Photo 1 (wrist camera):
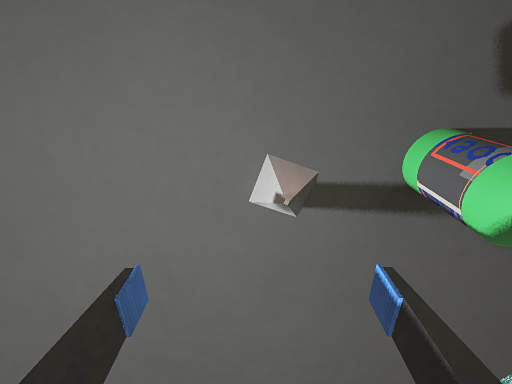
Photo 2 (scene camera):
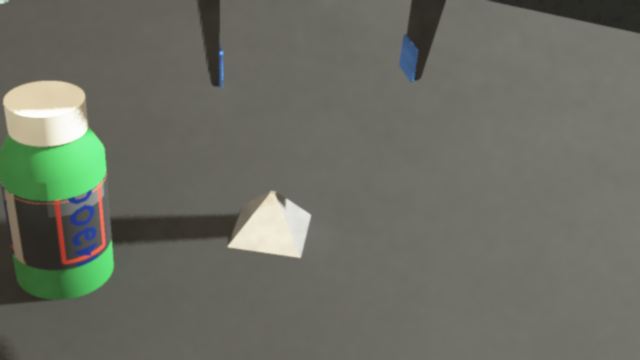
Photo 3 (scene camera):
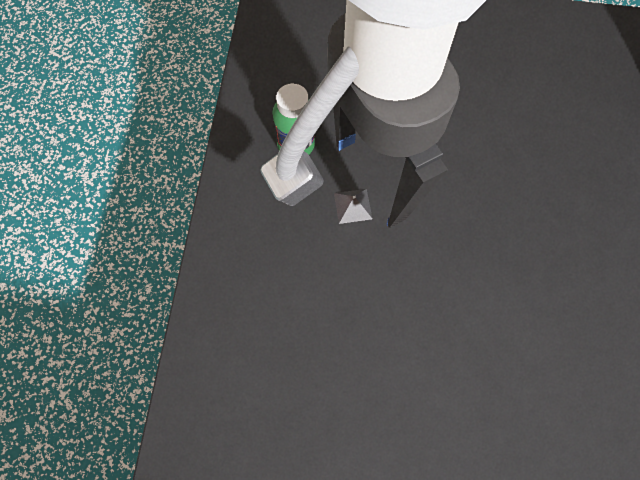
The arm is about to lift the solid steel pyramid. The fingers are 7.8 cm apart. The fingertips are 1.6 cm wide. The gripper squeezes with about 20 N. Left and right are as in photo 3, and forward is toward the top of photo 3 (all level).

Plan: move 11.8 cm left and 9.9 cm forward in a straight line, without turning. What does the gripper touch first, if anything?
The bottle
